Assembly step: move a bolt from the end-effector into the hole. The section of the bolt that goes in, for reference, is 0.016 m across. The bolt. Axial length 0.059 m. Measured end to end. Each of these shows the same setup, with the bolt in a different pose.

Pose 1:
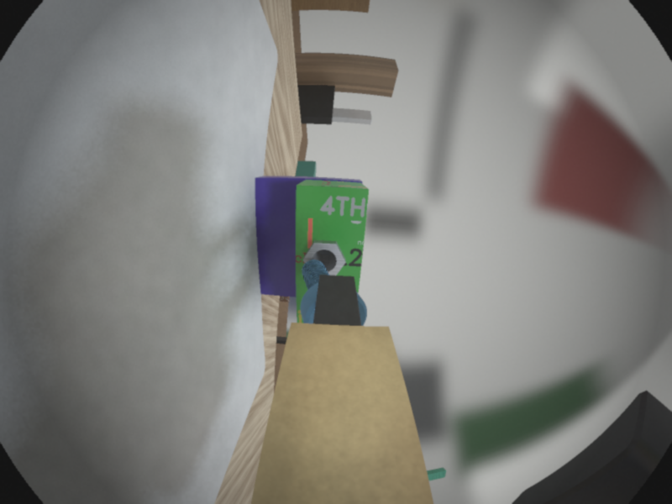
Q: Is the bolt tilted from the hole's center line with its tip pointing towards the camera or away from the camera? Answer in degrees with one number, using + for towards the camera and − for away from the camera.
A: -3.8
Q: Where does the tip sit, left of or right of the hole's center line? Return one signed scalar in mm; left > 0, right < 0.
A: 7
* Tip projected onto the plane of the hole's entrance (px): (313, 267)
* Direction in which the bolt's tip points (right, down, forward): [-0.27, -0.33, 0.90]

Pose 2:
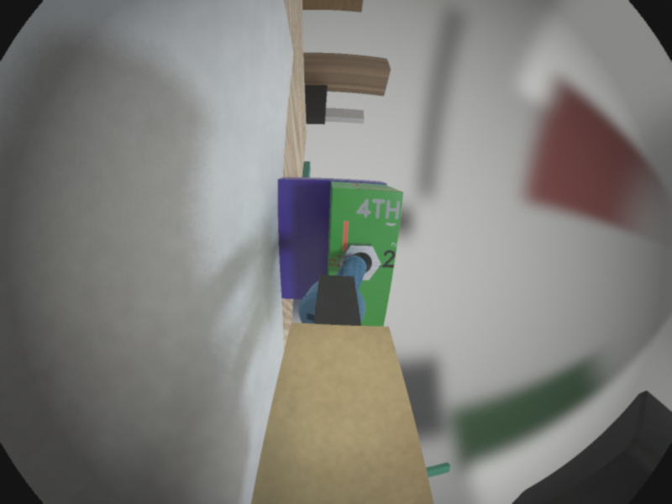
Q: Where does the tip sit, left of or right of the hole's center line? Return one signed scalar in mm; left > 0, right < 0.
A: 4
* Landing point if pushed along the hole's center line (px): (354, 264)
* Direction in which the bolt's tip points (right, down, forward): [0.28, -0.38, 0.88]

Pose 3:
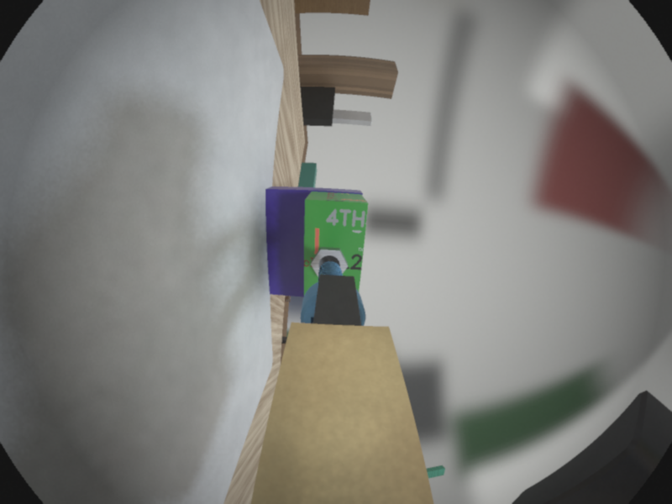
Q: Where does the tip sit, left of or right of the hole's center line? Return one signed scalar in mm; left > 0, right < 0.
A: -1
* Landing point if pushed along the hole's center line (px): (330, 258)
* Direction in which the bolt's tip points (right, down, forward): [-0.05, -0.30, 0.95]

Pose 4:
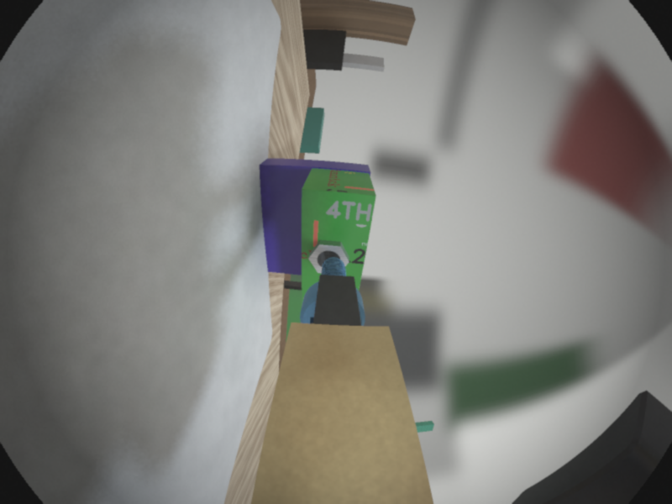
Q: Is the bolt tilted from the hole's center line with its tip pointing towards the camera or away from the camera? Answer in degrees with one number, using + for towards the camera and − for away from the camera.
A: -13.9
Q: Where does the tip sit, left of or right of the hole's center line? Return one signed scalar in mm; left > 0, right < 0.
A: -4
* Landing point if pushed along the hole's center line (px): (334, 258)
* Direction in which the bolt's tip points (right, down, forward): [0.00, -0.36, 0.93]

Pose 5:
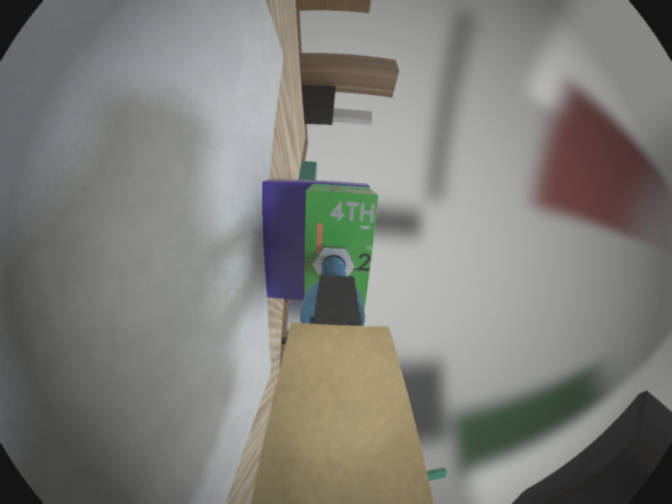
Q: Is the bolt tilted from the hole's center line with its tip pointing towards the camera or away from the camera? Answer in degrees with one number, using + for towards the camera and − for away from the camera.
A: 0.0
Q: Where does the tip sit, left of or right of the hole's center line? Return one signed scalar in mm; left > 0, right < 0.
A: 0
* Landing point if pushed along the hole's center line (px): (333, 266)
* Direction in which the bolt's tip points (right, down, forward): [0.00, -0.36, 0.93]

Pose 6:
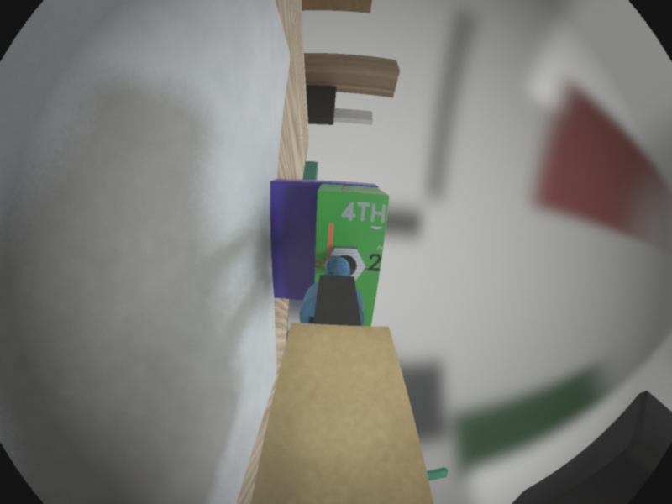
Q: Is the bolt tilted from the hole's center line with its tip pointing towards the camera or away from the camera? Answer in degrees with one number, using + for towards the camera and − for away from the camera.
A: 0.0
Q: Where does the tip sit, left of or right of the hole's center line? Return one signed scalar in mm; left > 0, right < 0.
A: 4
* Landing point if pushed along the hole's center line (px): (338, 265)
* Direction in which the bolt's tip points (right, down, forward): [0.06, -0.36, 0.93]

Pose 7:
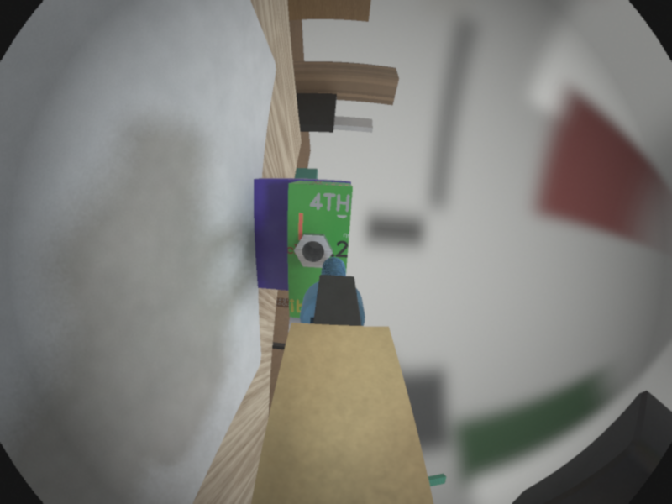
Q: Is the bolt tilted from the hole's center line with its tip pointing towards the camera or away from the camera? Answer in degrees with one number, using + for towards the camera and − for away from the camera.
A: 1.8
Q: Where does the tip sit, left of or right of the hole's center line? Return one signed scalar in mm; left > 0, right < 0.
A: -16
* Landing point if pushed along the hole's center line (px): (334, 257)
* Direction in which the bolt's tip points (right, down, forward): [0.00, -0.36, 0.93]

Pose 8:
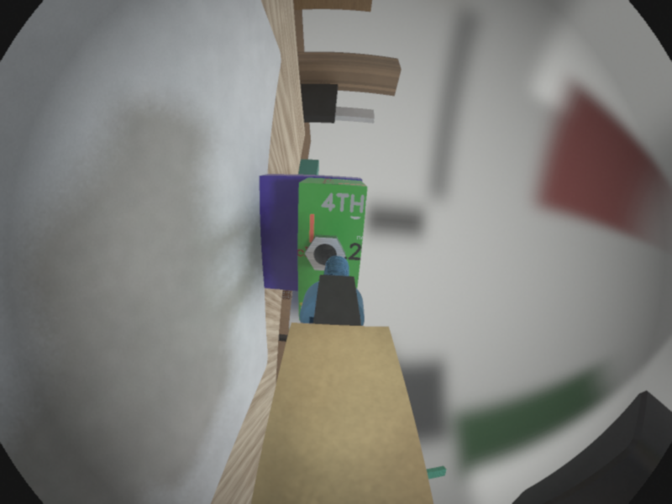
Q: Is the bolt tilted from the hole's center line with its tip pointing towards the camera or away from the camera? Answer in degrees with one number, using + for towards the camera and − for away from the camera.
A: 1.1
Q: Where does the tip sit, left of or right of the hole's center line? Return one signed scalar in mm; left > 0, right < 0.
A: -9
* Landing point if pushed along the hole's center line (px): (337, 258)
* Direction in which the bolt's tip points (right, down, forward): [0.05, -0.38, 0.92]
